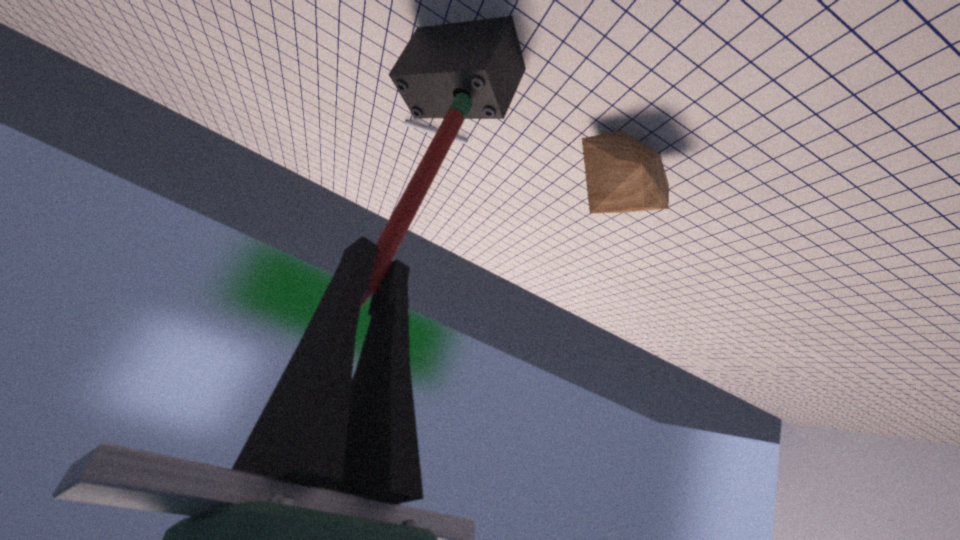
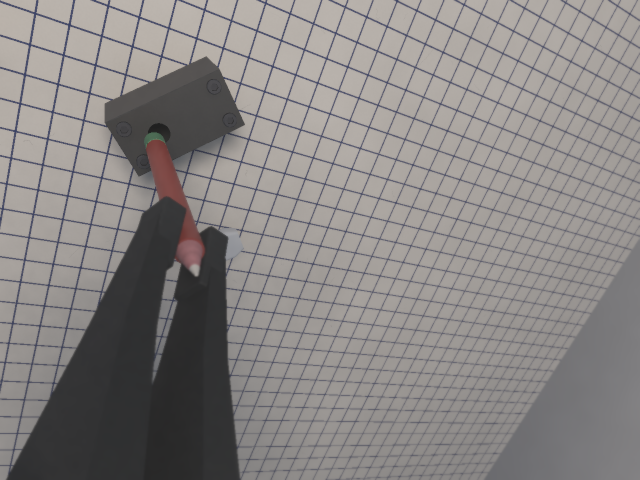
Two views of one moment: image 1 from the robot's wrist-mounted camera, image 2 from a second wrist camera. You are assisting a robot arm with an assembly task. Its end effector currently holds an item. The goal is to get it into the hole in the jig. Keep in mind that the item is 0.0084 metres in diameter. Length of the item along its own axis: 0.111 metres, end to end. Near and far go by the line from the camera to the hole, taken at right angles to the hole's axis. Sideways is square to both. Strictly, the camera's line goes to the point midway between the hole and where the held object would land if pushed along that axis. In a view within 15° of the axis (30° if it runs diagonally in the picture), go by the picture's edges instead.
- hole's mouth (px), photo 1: x=462, y=96
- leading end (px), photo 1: x=464, y=99
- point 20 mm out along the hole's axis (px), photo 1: x=445, y=128
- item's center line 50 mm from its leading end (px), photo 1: x=419, y=185
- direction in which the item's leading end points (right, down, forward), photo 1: [0.36, -0.86, 0.36]
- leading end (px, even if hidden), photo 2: x=154, y=141
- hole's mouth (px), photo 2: x=159, y=133
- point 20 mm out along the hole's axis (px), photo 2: x=163, y=147
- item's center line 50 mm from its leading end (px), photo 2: x=168, y=184
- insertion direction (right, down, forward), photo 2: [-0.35, -0.45, 0.82]
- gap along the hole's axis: 3 mm
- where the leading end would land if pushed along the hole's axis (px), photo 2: x=153, y=139
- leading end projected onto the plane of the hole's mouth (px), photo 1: x=467, y=94
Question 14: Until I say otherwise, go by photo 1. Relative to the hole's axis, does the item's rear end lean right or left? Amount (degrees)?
left, 1°
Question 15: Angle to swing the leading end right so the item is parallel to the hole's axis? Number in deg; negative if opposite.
-1
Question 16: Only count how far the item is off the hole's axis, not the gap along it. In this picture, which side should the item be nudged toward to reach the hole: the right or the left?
It should be nudged toward the left.
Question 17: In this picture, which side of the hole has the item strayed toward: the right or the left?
It has strayed toward the right.
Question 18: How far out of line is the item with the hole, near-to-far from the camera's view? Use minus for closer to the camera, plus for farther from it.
-3 mm
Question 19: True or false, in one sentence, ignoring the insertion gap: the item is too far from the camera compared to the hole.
False, it is not too far from the camera.
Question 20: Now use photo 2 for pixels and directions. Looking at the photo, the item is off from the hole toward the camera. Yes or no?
No
